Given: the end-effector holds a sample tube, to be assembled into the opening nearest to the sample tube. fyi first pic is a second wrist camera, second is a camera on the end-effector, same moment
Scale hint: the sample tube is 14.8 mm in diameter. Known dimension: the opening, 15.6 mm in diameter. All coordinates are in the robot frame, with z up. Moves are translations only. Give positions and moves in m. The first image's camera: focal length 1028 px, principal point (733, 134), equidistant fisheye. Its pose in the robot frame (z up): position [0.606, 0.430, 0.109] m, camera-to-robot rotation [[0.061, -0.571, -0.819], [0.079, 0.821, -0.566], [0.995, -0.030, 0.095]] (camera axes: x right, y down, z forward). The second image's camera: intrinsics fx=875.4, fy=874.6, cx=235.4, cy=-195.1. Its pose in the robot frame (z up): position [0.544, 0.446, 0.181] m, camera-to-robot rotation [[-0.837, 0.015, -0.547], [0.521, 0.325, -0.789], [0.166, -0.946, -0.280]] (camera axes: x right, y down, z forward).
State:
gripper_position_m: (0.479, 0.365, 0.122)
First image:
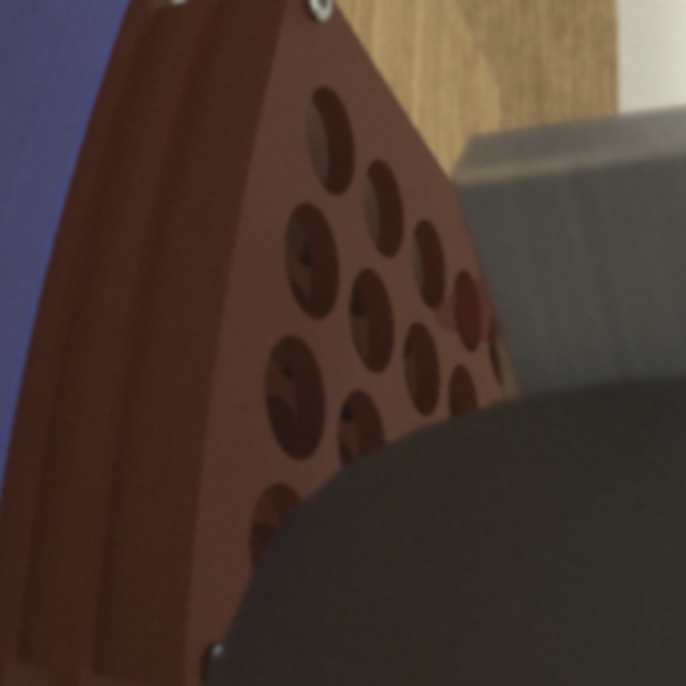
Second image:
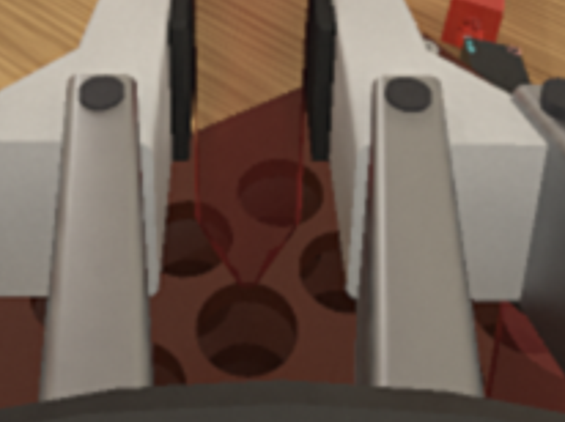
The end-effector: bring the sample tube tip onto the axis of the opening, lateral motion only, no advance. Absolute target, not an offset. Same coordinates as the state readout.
(0.479, 0.365, 0.122)
